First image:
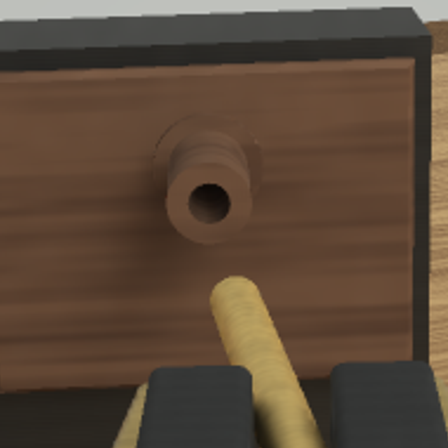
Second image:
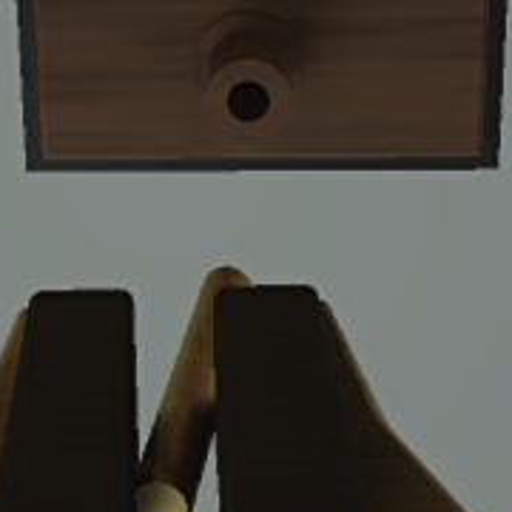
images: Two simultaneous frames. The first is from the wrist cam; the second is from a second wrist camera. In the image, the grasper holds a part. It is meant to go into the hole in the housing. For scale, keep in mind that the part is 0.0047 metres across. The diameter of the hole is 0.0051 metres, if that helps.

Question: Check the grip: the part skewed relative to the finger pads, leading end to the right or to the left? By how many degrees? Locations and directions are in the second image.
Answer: Right, 10°
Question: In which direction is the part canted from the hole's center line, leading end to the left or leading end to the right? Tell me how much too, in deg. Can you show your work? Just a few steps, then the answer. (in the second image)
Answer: Leading end at (228, 287)
30 mm back along its center line: (176, 451)
If it were straight, that would be at (224, 455)
The difference has a component of 48.5 px to the left
At about 13.52 px/mm, that's 48.5 / 13.52 = 3.6 mm
Its rear end leans asin(3.6 / 30) = 7° that way, so its leading end points to the right
So: Right, 7°
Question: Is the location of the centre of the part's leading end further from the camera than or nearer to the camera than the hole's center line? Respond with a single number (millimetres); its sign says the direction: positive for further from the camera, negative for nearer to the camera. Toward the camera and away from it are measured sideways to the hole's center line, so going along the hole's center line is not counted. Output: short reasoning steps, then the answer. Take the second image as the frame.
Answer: The second image: leading end at (228, 287), hole at (248, 101)
The first image: leading end at (234, 298), hole at (209, 203)
Let g be the gap along the axis, d the offset away from the second image's camera, and s the offset to the right in the second image
s ≈ -2.0 mm
In the second image it looks 17.2 mm out along the axis: 0.3 g + 0.95 d + 0.02 s = 17.2
In the first image it looks 8.8 mm out along the axis: 0.32 g - 0.95 d = 8.8
Solving: g = 42.0 mm, d = 4.9 mm
So: 4.9
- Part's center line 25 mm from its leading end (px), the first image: (281, 420)
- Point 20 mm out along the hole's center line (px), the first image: (211, 262)
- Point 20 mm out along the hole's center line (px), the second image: (249, 158)
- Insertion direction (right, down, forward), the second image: [0.05, -0.33, 0.94]
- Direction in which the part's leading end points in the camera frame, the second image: [0.17, -0.33, 0.93]
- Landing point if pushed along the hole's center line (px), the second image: (231, 140)
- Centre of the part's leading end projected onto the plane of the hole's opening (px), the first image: (225, 165)
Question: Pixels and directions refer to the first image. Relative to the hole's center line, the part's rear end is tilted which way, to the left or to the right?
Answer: Right
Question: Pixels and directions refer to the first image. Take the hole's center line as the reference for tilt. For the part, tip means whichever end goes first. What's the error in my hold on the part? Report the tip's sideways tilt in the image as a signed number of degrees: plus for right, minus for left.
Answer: -7°
